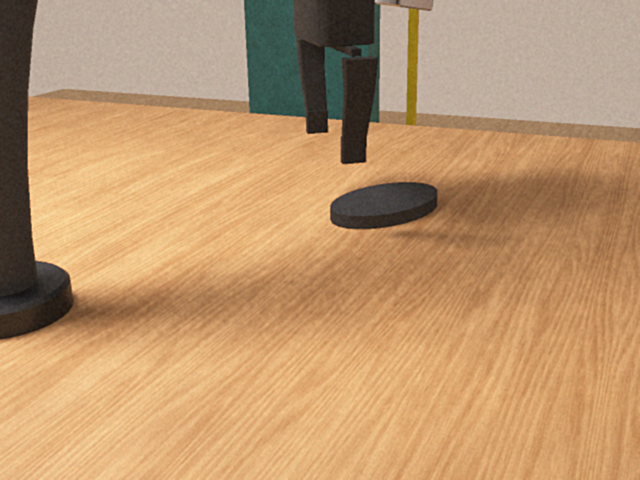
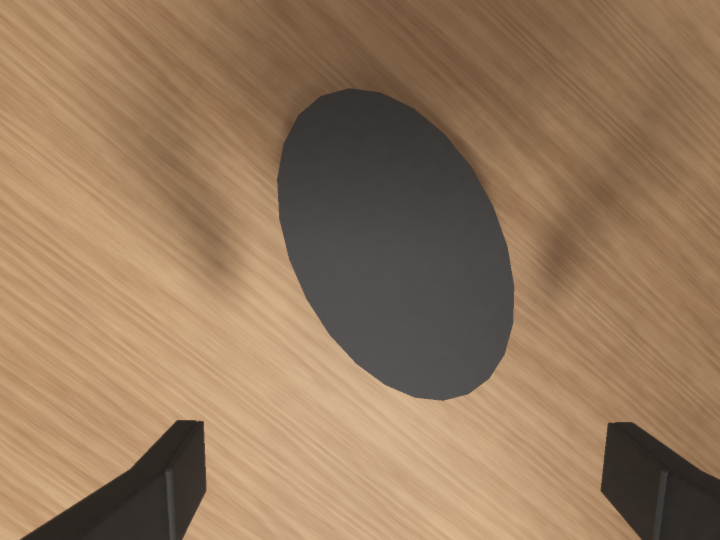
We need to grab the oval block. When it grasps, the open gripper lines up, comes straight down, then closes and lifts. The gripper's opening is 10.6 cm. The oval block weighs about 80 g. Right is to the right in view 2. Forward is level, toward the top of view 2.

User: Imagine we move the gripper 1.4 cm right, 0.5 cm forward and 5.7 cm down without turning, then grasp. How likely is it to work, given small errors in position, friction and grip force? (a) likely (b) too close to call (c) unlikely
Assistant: b
